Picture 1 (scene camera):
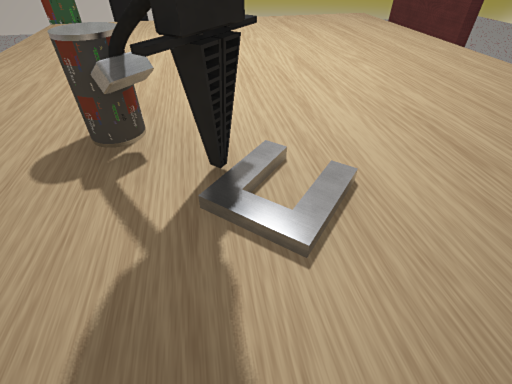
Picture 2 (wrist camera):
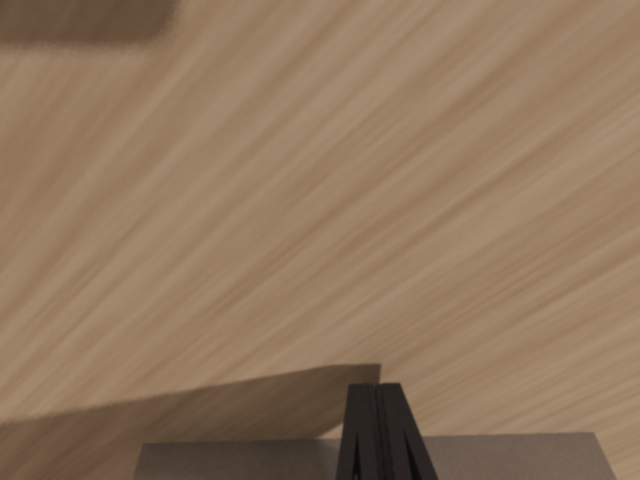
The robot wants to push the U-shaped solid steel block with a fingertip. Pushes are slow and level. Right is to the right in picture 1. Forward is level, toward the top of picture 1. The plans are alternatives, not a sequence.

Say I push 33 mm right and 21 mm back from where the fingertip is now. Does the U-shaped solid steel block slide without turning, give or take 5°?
Yes.

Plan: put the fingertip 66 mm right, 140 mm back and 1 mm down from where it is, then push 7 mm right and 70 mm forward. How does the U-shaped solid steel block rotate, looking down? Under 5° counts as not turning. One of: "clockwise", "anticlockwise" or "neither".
anticlockwise

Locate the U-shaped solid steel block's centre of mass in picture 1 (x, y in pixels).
(278, 191)

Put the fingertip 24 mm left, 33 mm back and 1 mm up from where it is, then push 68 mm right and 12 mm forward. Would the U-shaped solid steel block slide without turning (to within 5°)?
No

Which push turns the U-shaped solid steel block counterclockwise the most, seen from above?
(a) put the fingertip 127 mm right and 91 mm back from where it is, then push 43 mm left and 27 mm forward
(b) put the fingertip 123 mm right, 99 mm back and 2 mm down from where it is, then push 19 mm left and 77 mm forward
(b)

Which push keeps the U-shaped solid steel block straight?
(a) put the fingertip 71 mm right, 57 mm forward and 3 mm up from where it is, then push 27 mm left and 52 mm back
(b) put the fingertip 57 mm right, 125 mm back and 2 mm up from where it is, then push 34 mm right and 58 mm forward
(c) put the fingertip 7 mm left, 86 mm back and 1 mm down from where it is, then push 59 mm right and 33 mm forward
(c)

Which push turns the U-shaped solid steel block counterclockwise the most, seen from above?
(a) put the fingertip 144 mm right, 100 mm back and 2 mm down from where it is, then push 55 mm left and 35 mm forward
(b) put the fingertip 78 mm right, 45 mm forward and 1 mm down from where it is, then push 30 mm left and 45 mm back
(b)
